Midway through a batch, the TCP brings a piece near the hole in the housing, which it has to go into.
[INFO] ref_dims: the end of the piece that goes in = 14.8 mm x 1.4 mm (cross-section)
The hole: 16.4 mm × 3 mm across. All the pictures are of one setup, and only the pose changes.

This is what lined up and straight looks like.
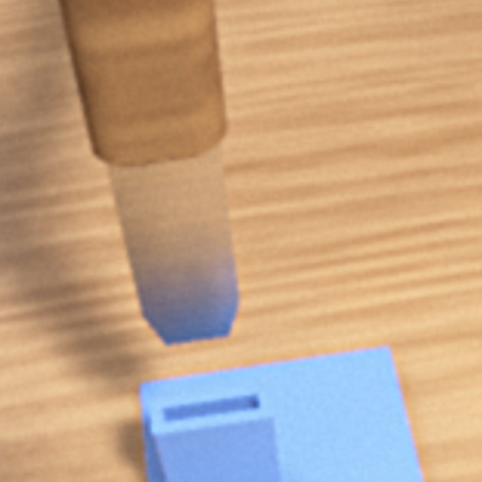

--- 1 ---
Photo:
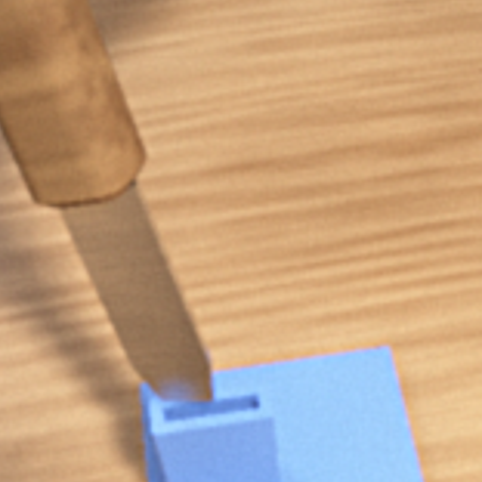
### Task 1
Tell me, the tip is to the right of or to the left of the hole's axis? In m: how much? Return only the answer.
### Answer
Left, 0.0034 m

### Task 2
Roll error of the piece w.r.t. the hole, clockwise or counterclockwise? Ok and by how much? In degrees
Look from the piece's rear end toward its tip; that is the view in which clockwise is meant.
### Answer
Clockwise, 23 deg

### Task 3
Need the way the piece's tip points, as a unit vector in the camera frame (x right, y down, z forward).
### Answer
[0.23, 0.76, 0.60]

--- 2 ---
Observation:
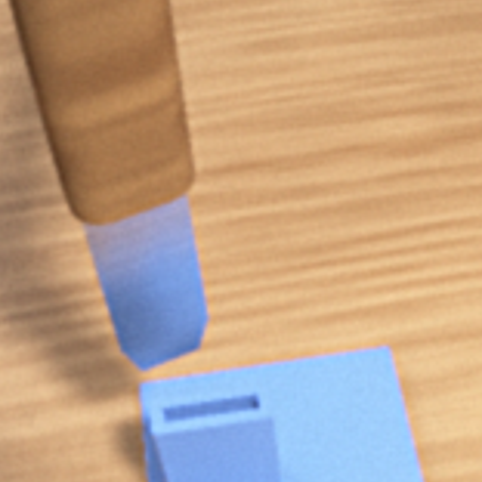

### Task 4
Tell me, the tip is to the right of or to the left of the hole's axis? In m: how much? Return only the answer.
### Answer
Left, 0.0048 m

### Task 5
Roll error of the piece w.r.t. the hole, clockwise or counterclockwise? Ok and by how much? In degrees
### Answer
Counterclockwise, 15 deg

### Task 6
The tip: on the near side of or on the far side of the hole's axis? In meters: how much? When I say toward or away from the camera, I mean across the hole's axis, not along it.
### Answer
Far side, 0.0038 m

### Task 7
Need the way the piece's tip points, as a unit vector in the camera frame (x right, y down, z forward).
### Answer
[-0.04, 0.54, 0.84]

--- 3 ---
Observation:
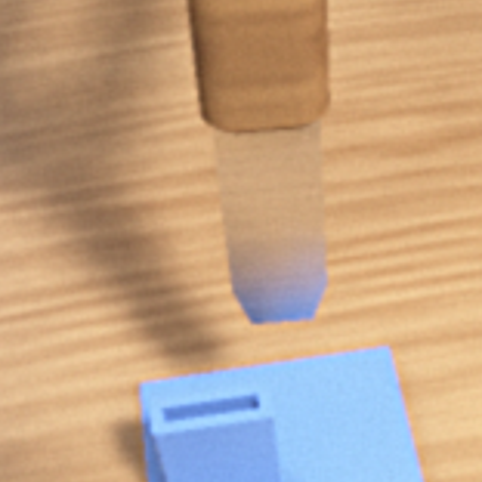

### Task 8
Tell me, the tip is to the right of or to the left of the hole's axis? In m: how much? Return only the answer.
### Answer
Right, 0.0137 m

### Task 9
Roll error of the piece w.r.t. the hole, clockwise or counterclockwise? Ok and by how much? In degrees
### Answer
Clockwise, 4 deg

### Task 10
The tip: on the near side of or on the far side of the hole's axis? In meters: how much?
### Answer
Far side, 0.0043 m

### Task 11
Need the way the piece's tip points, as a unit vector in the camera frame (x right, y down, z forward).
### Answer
[-0.02, 0.65, 0.76]

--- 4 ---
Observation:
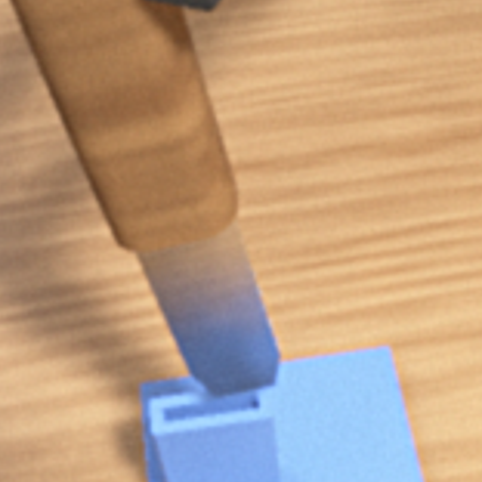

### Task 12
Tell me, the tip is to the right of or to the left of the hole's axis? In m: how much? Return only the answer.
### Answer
Right, 0.0062 m

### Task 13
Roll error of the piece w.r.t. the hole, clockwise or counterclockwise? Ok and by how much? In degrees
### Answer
Clockwise, 2 deg

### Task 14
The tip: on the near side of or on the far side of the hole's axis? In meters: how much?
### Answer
Near side, 0.0018 m

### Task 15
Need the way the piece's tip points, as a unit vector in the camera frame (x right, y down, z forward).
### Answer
[0.11, 0.57, 0.81]

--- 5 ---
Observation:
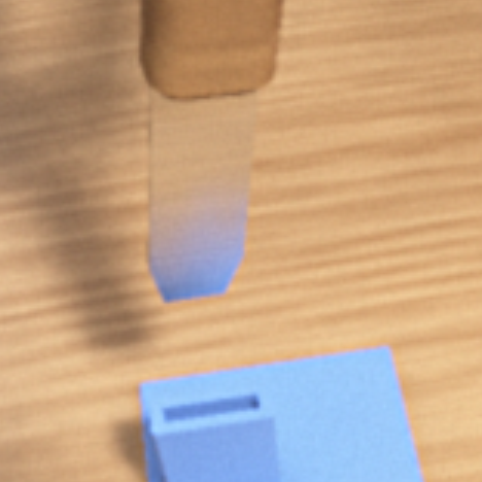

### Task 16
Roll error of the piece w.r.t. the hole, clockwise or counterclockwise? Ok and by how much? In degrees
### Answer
Counterclockwise, 9 deg

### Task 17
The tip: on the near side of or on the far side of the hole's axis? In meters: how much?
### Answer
Far side, 0.0072 m

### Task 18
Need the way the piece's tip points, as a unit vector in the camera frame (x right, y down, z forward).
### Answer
[-0.16, 0.65, 0.74]

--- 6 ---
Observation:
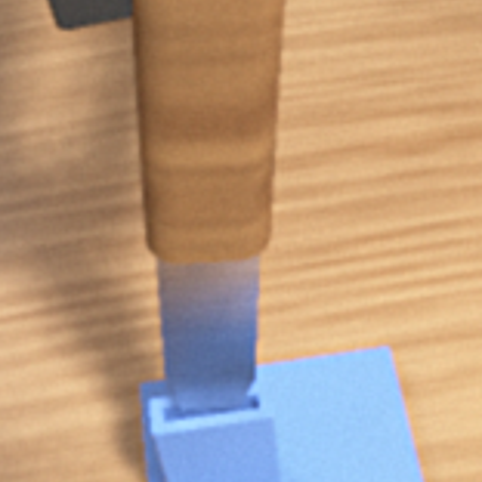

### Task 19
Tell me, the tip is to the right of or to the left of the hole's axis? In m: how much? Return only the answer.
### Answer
Right, 0.0001 m

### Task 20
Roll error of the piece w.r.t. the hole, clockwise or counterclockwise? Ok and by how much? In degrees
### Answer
Clockwise, 2 deg

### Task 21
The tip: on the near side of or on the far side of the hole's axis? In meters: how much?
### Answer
Near side, 0.0002 m

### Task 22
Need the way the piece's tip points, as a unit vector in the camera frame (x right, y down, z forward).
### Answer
[-0.12, 0.60, 0.79]

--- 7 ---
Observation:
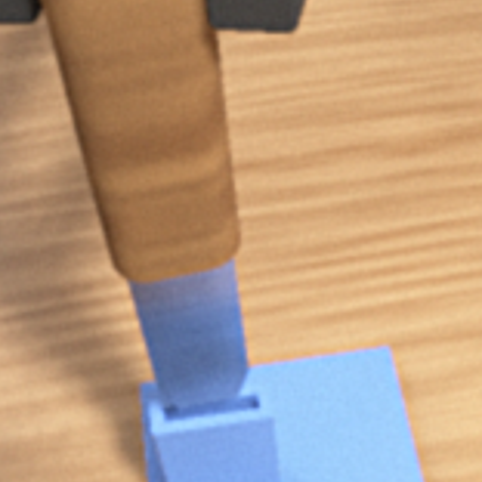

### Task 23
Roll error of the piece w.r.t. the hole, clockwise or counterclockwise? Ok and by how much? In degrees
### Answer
Counterclockwise, 4 deg

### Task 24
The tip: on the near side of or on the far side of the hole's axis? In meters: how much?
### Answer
Near side, 0.0022 m

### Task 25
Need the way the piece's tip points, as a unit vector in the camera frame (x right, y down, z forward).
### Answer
[-0.04, 0.52, 0.85]
